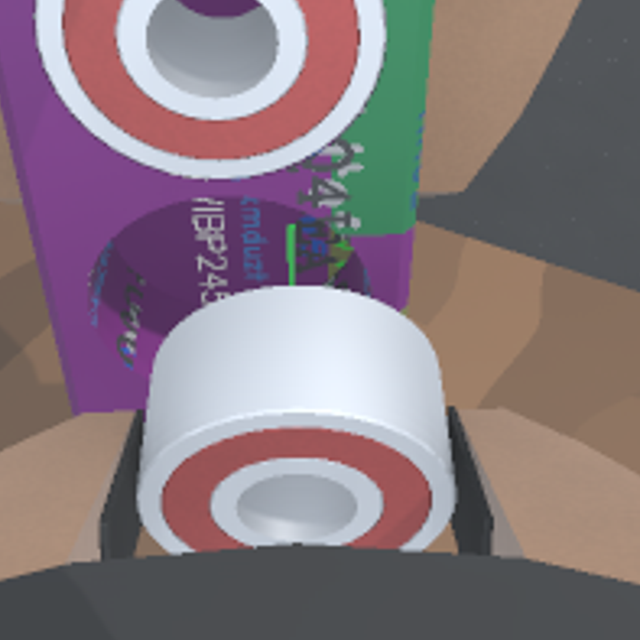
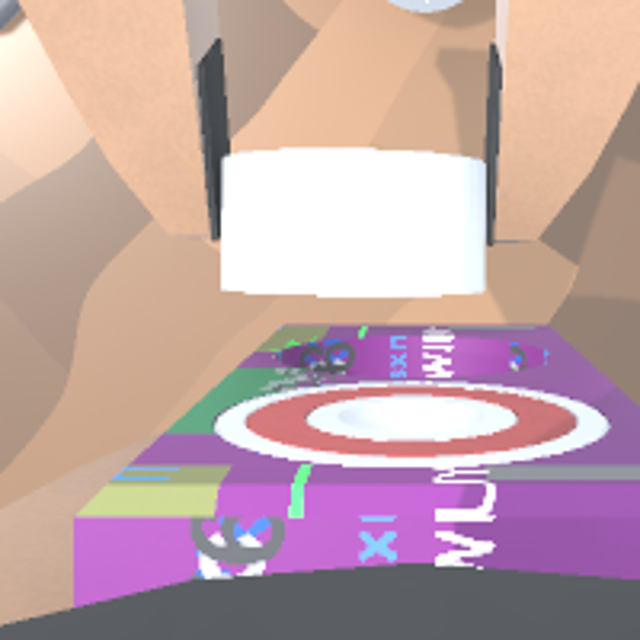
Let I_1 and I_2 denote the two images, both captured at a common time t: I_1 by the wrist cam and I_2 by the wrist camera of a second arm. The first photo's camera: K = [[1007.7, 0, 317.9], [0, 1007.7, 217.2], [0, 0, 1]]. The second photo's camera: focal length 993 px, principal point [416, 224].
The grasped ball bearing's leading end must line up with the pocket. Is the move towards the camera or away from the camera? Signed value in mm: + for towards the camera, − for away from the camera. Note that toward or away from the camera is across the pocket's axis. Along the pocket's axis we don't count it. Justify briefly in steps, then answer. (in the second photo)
The second photo: leading end at [353, 288], pocket at [413, 353]
The first photo: leading end at [296, 384], pocket at [230, 306]
Let g be the gap along the axis, d the offset away from the second photo's camera, and s the offset to the right in the second photo
s ≈ -7.7 mm
In the second photo it looks 8.6 mm out along the axis: 0.99 g + 0.15 d = 8.6
In the first photo it looks 9.2 mm out along the axis: 0.71 g + 0.7 d + 0.08 s = 9.2
Solving: g = 7.8 mm, d = 6.2 mm
=> +6.2

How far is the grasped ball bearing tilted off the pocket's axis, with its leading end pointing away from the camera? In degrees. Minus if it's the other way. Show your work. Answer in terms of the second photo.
If it were straight, the grasped ball bearing would be seen about 85° from end-on
It's seen about 87° from end-on
Its tail end leans 87 - 85 = 2° away from the camera, so its leading end points towards the camera
=> -2
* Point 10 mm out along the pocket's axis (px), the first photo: [228, 367]
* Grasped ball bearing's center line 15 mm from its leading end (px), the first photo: [296, 492]
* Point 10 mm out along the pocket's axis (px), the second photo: [413, 275]
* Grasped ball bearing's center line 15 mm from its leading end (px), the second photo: [355, 176]
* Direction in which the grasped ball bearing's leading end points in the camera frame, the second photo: [-0.01, 1.00, -0.02]
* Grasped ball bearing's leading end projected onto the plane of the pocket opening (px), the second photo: [353, 347]
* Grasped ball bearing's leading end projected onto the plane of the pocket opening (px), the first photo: [295, 338]
